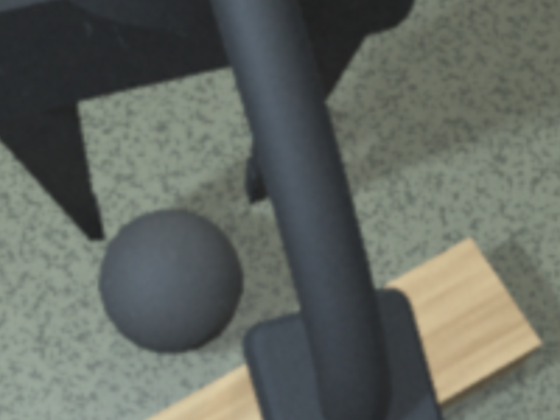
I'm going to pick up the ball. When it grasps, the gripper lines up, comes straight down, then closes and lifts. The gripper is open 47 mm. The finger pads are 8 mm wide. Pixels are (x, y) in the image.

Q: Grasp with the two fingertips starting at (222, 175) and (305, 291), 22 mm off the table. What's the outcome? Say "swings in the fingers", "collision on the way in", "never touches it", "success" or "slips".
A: never touches it
